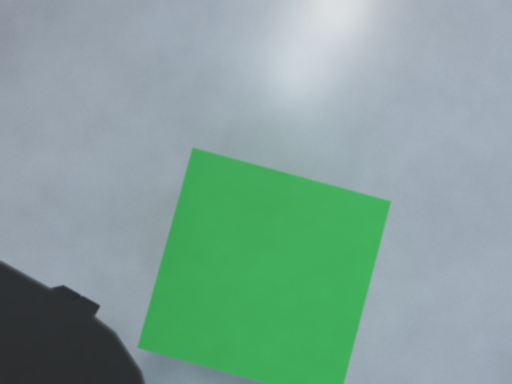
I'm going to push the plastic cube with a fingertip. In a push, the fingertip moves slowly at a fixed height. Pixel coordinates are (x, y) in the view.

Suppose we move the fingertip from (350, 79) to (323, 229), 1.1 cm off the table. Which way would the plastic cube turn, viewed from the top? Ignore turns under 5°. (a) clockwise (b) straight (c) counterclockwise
a
